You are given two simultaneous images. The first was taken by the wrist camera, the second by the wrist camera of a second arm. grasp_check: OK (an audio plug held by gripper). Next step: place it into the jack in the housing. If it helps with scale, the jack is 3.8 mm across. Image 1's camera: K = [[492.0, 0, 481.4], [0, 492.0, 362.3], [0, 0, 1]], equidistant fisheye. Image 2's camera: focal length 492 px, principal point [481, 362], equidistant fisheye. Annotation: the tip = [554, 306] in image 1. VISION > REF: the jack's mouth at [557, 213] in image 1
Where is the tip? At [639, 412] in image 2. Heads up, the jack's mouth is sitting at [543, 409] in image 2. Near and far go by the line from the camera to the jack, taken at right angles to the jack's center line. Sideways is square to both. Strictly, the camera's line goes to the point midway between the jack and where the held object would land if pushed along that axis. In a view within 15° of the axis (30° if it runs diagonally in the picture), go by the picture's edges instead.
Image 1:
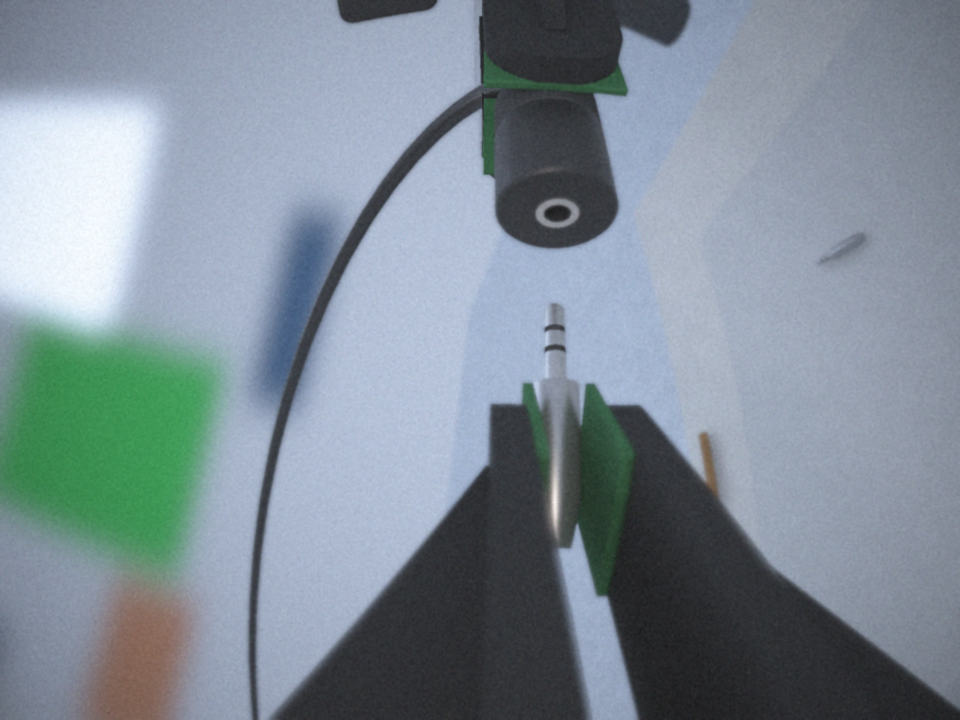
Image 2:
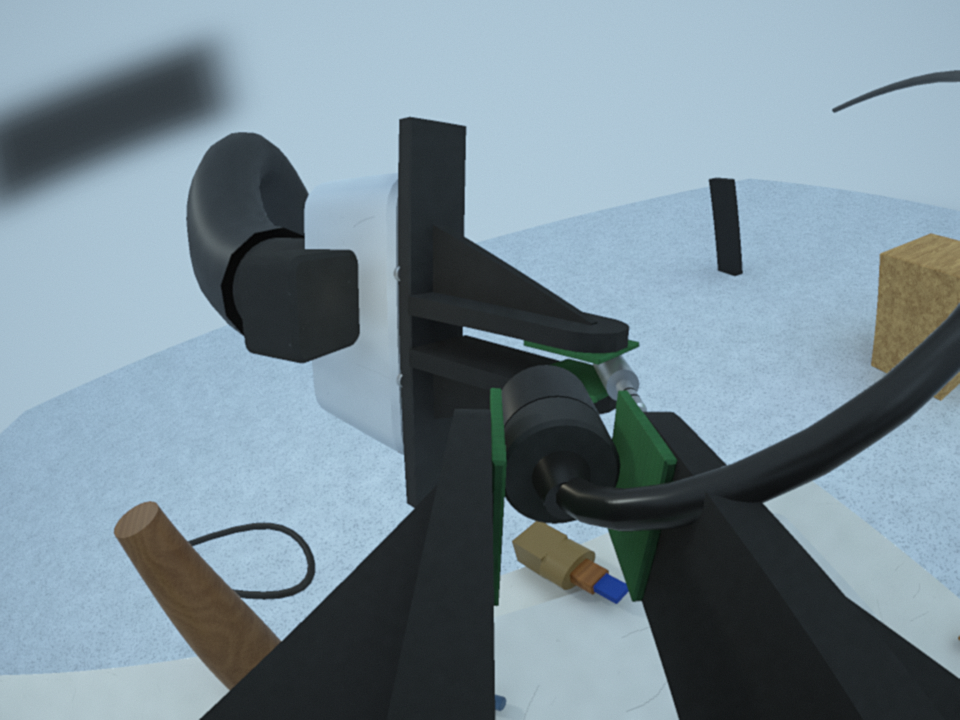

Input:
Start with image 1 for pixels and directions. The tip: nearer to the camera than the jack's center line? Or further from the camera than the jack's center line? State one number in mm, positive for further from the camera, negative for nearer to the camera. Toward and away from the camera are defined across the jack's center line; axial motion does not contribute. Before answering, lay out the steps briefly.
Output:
Image 1: tip at [554, 306], jack at [557, 213]
Image 2: tip at [639, 412], jack at [543, 409]
Let g be the gap along the axis, d the offset away from image 1's camera, and s the offset to the right in image 1
s ≈ -1.6 mm
In image 1 it looks 15.2 mm out along the axis: 0.76 g + 0.65 d + 0.01 s = 15.2
In image 2 it looks 18.0 mm across the axis (right is positive): 0.88 d - 0.47 s = 18.0
Solving: g = 3.3 mm, d = 19.6 mm
=> 19.6
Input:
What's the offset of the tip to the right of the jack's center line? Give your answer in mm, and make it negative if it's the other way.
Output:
-1.6
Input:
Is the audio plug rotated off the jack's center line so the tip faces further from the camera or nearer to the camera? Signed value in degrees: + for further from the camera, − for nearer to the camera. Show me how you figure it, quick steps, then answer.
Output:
Tip at [554, 306]
30 mm back along its center line: [555, 490]
If it were straight, that would be at [562, 489]
The difference has a component of 0.6 px further from the camera
At about 1.05 px/mm, that's 0.6 / 1.05 = 0.6 mm
Its back end leans asin(0.6 / 30) = 1° that way, so its tip points nearer to the camera
=> -1
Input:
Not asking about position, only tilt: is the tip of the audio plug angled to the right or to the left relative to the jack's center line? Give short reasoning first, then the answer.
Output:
Tip at [554, 306]
30 mm back along its center line: [555, 490]
If it were straight, that would be at [562, 489]
The difference has a component of 6.6 px to the left
At about 6.93 px/mm, that's 6.6 / 6.93 = 1.0 mm
Its back end leans asin(1.0 / 30) = 2° that way, so its tip points to the right
=> right
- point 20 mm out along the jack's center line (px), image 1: [568, 346]
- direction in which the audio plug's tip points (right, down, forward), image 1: [0.04, -0.92, 0.38]
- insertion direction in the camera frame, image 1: [0.01, -0.92, 0.40]
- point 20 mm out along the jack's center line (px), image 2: [533, 373]
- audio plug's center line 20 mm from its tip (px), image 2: [617, 376]
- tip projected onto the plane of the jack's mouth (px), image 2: [644, 419]
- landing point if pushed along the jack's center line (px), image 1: [553, 289]
